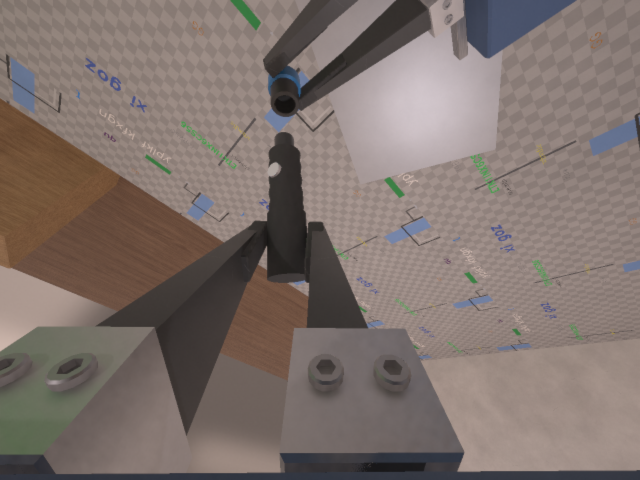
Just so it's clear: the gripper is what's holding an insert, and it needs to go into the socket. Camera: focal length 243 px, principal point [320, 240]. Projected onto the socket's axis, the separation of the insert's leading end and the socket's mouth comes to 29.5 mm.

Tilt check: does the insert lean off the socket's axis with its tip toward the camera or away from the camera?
toward

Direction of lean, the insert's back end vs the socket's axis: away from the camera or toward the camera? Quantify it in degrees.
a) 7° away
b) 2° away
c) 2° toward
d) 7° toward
b

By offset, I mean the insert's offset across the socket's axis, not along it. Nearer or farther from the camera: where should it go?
farther

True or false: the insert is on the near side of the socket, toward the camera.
True

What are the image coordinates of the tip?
[284, 139]

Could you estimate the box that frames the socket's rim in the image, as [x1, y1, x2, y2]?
[274, 95, 295, 114]

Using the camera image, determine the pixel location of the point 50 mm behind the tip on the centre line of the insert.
[286, 216]

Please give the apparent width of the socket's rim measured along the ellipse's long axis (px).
21 px

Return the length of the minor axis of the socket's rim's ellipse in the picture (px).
18 px

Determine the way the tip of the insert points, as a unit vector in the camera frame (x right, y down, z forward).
[-0.08, -0.93, 0.35]

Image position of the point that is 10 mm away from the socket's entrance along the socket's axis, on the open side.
[285, 116]

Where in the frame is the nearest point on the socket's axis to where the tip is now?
[286, 141]

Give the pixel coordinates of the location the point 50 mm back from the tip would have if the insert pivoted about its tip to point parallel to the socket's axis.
[287, 215]

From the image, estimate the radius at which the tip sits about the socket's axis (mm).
2 mm
